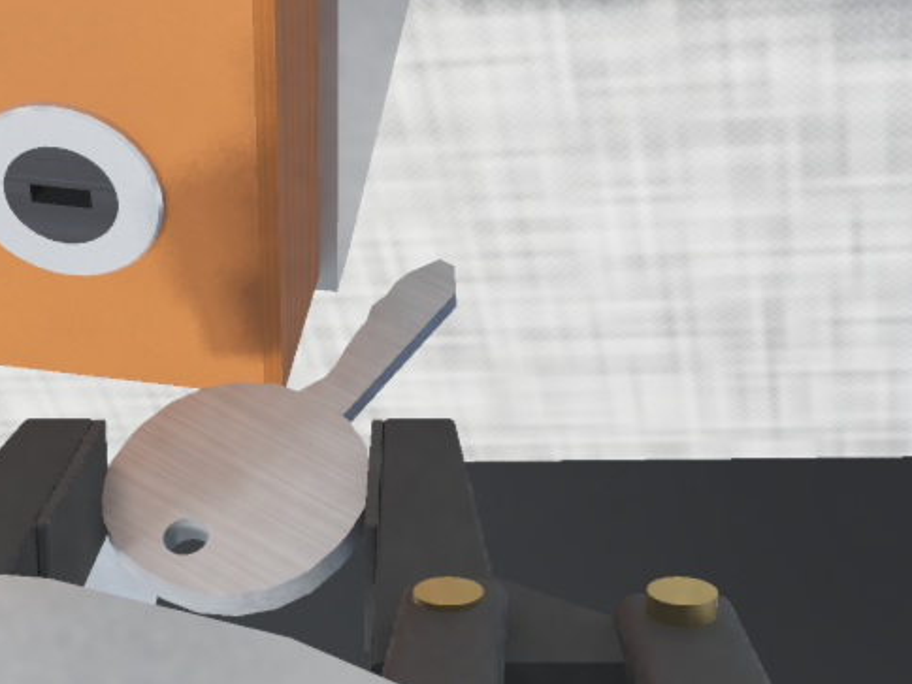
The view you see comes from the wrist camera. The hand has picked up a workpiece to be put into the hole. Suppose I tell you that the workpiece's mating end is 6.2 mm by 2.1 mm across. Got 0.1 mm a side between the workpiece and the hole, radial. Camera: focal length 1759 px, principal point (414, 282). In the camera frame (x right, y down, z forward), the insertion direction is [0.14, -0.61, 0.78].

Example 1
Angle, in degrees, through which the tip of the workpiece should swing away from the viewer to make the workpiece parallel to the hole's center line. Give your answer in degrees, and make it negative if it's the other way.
+17

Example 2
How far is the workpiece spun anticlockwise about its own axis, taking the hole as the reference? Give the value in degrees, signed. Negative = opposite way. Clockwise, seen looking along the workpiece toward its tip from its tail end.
+2

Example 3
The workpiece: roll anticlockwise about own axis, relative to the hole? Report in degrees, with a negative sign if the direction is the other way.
+2

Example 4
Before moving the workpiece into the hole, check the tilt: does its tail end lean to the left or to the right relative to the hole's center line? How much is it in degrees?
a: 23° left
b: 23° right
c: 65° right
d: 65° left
a

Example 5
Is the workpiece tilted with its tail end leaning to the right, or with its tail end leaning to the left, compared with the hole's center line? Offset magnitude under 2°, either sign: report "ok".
Left
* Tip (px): (447, 269)
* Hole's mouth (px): (60, 196)
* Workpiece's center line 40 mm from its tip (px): (194, 540)
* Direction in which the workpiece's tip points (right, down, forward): [0.57, -0.60, 0.56]
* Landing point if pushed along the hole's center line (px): (450, 256)
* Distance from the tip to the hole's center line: 40.6 mm
